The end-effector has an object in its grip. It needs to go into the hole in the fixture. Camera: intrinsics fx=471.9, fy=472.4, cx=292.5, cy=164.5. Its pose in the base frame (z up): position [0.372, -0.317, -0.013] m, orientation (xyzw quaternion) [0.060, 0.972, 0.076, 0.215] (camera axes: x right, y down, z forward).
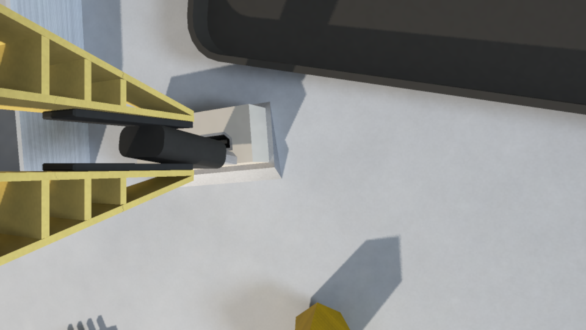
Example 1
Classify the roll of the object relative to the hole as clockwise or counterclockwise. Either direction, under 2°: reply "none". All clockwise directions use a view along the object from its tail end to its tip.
clockwise

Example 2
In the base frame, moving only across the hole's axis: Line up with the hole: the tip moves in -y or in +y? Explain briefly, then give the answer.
Move down in the image ≈ -5.5 mm, along [0.15, 0.97, 0.18]
Move away from the camera ≈ 6.2 mm, along [0.99, -0.15, -0.03]
y: -5.5 × 0.97 + 6.2 × -0.15 = -6.3 mm
So: -y

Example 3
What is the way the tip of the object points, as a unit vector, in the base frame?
[-0.01, 0.29, -0.96]

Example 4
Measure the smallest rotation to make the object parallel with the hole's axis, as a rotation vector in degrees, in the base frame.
[-6, 0, 0]

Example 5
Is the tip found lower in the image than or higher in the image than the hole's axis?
lower

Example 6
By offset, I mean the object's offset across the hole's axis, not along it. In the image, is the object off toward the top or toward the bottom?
Bottom

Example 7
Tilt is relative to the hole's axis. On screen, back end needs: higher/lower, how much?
Lower, 6°

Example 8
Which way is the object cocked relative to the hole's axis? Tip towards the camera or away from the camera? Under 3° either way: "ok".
ok

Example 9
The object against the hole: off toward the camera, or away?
toward the camera

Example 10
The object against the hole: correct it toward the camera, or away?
away
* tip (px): (221, 158)
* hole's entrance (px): (213, 142)
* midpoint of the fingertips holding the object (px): (178, 146)
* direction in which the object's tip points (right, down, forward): [0.44, 0.11, 0.89]
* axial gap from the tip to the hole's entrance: 3.3 mm
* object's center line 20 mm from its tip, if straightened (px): (186, 157)
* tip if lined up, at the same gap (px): (208, 142)
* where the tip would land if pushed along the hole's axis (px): (226, 158)
